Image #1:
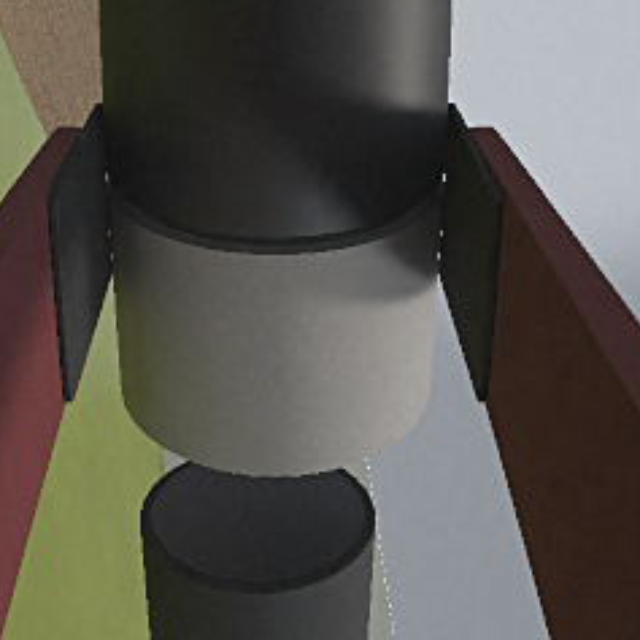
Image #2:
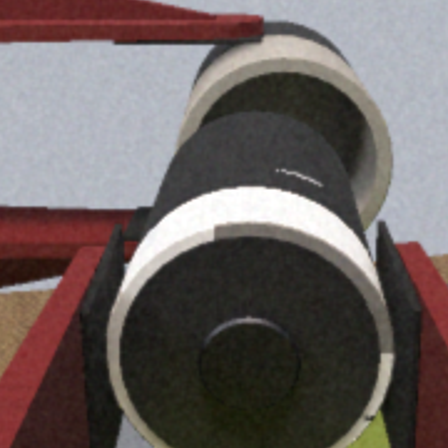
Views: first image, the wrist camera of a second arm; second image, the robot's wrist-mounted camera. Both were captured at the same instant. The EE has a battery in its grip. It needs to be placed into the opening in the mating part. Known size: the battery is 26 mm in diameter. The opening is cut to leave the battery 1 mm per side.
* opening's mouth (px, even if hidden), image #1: (275, 382)
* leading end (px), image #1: (257, 511)
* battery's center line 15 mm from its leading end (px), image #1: (258, 605)
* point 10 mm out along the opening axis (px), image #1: (275, 455)
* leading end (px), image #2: (256, 204)
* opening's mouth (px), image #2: (284, 164)
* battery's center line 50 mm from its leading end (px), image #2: (249, 360)
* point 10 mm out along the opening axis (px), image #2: (286, 181)
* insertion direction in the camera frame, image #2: [0.00, -0.18, 0.98]
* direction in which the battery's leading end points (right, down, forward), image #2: [0.02, -0.18, 0.98]
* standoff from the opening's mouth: 1.49 cm
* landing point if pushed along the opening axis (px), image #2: (255, 177)
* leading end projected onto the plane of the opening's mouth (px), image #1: (256, 406)
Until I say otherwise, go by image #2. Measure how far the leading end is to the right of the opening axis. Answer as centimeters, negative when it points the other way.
-0.43
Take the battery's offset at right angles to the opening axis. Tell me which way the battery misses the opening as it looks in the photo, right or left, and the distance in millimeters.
Left, 4.3 millimeters
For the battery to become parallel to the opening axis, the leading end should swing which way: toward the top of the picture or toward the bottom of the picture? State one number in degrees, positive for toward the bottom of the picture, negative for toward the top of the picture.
0
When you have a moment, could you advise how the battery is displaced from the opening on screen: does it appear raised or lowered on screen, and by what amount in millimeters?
Lowered, 2.0 mm
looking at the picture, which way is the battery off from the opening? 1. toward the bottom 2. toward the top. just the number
1
